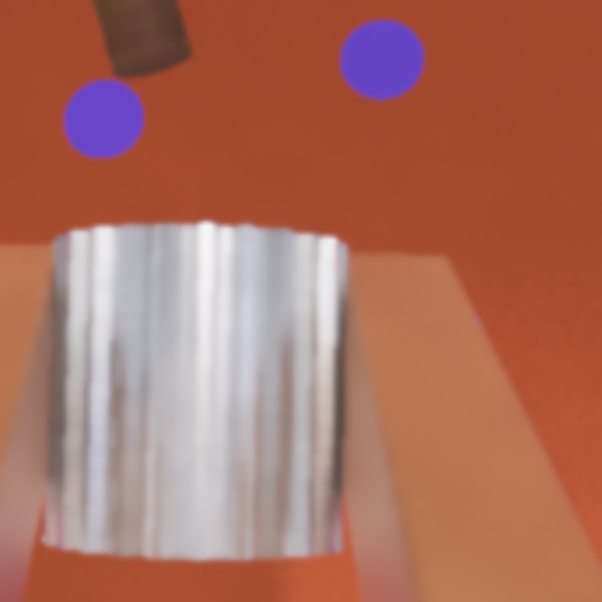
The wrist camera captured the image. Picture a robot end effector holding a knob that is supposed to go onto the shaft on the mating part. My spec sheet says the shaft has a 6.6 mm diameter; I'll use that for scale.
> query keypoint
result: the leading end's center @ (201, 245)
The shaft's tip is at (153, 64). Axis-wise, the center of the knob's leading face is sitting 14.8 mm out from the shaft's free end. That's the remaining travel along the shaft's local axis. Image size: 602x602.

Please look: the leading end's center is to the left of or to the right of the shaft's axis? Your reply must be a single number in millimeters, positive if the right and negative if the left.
-0.3
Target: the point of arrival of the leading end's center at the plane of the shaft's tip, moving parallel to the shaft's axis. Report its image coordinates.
(151, 70)
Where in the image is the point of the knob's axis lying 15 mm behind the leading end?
(196, 432)
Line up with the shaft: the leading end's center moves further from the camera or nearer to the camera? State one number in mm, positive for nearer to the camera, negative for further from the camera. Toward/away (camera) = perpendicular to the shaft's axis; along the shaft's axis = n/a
1.9
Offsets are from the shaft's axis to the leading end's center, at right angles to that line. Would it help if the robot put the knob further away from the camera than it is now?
No
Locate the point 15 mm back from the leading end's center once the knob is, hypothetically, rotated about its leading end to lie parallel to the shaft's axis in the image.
(252, 424)
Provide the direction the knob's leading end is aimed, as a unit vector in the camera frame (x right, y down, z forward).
[0.02, -1.00, 0.07]
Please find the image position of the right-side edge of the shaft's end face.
(192, 52)
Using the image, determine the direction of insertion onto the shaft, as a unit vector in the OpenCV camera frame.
[-0.27, -0.96, 0.04]
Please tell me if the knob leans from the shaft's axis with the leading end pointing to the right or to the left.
right
